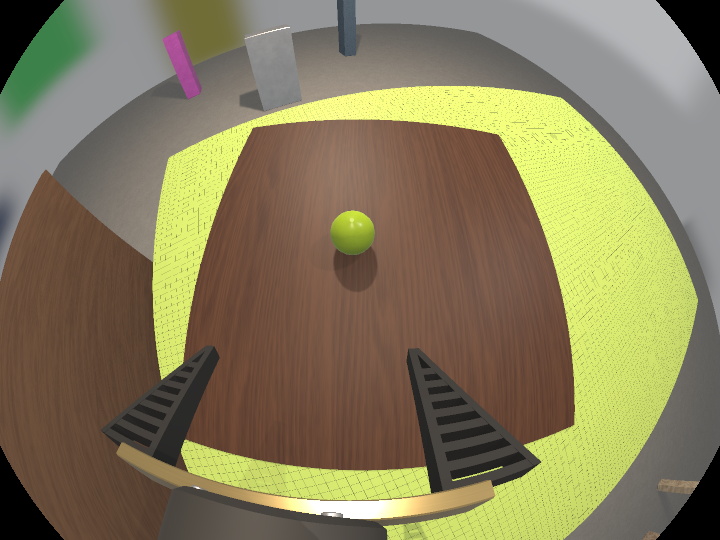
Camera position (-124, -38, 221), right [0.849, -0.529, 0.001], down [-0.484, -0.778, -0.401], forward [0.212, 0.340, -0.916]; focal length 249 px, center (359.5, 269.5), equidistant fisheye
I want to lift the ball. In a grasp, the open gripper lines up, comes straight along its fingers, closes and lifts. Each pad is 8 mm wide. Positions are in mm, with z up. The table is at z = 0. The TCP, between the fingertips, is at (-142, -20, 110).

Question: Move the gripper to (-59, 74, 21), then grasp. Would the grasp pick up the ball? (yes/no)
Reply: yes

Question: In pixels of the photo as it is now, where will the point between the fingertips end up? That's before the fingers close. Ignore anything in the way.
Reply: (356, 229)

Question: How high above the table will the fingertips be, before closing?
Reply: 21 mm

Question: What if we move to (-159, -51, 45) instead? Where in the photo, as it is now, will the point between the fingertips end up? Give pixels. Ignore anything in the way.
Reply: (325, 412)

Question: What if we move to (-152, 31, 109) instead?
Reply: (243, 277)

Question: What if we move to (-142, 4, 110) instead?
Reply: (281, 313)

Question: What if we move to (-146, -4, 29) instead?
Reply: (312, 349)
